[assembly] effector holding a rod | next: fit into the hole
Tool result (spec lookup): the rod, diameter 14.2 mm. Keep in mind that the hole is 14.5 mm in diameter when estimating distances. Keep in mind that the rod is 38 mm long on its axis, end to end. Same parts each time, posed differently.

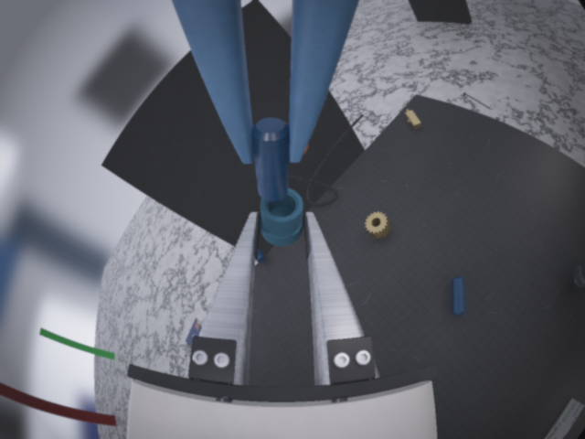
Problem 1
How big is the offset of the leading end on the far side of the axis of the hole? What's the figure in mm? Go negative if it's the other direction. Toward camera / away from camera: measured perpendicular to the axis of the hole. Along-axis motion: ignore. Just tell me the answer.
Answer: 1.5
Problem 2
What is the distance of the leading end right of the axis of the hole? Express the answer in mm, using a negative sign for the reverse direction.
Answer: -4.0
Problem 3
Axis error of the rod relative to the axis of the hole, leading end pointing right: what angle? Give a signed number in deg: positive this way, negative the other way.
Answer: 0
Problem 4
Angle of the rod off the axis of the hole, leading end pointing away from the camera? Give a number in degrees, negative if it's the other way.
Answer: 0

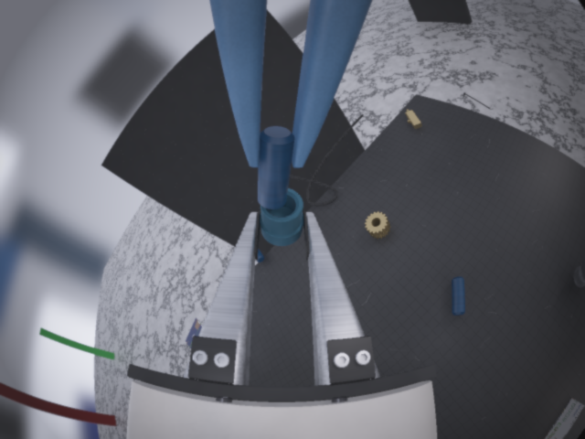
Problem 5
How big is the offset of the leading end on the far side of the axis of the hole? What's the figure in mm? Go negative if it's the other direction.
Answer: 0.3
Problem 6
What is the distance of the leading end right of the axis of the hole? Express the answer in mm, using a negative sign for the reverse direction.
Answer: -4.9
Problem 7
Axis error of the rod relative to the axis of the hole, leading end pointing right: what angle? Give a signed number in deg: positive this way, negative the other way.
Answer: -5
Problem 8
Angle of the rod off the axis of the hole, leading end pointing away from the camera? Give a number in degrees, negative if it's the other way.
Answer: -9

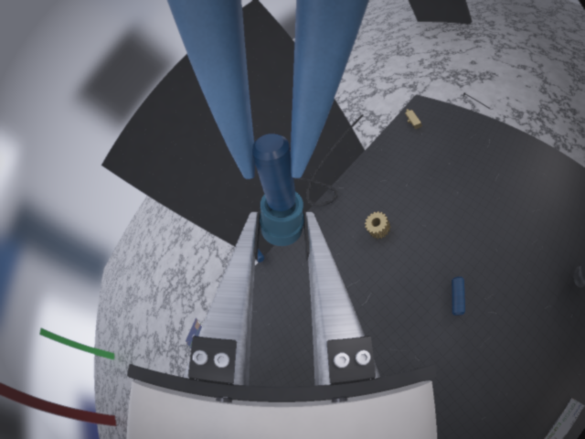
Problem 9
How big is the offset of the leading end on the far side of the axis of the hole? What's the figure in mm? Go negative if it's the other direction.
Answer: 0.0
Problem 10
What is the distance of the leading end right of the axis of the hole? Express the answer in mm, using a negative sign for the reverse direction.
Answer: 0.1
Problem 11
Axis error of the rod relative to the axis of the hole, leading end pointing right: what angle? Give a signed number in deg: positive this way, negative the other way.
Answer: 7
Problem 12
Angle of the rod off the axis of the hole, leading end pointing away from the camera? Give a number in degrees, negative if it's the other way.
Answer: 4

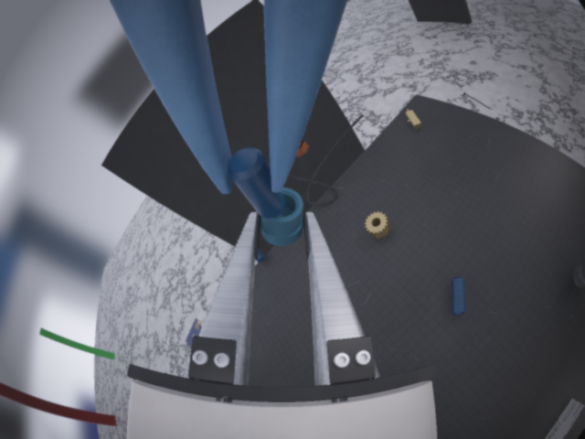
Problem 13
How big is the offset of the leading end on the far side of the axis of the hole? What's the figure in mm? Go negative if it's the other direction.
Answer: -3.0
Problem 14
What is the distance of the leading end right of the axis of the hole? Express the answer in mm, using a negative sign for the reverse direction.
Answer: -5.2
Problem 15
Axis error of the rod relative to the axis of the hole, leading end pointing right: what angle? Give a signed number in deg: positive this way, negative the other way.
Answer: 13
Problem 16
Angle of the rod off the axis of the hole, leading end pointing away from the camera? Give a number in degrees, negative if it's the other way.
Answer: 10

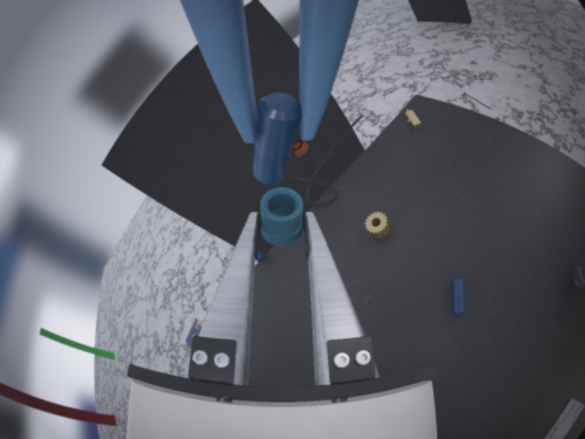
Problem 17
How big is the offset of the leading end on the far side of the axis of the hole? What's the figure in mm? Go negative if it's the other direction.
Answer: 1.4
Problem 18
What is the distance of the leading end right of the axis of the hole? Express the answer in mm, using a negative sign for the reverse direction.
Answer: -5.5
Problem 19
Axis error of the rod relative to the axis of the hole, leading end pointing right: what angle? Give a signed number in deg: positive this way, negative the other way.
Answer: -8
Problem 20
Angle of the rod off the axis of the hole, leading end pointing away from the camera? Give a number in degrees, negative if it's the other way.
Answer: 8

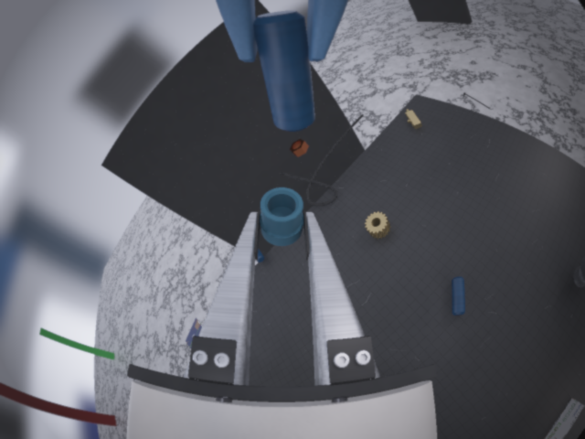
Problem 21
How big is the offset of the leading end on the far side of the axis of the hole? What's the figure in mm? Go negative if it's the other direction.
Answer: -0.3
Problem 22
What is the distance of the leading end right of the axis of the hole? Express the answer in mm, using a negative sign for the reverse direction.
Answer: 4.6
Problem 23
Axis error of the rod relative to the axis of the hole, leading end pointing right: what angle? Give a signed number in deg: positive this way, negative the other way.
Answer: 9
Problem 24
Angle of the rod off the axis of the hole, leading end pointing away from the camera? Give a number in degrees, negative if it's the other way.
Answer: 0

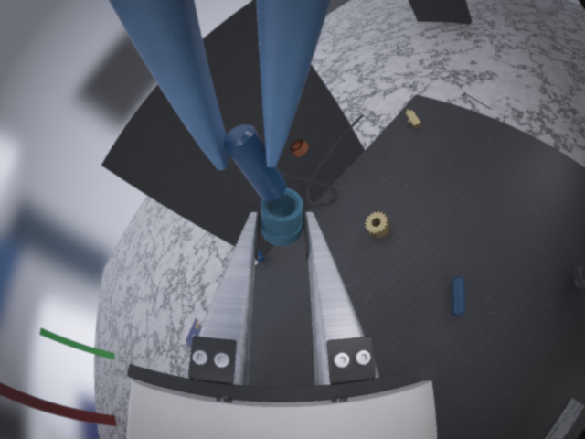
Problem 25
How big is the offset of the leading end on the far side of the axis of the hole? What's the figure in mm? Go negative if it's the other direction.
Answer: 4.1
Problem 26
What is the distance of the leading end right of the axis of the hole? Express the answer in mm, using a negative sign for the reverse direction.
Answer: -3.5
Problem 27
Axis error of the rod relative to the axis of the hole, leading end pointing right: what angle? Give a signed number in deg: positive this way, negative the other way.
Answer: 22
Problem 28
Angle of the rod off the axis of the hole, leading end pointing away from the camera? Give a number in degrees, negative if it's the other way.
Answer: -2

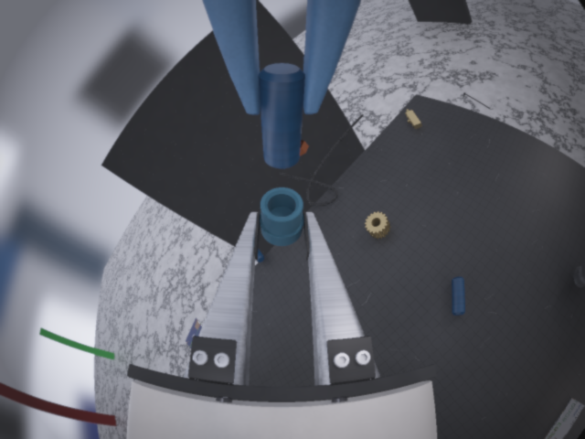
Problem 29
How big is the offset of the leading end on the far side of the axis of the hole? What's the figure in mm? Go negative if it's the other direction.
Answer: 0.0
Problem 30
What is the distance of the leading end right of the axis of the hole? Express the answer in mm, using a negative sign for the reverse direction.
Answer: 0.0
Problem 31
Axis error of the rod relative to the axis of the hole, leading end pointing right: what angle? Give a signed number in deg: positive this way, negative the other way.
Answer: 0
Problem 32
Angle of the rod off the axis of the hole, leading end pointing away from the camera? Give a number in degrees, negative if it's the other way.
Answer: 0
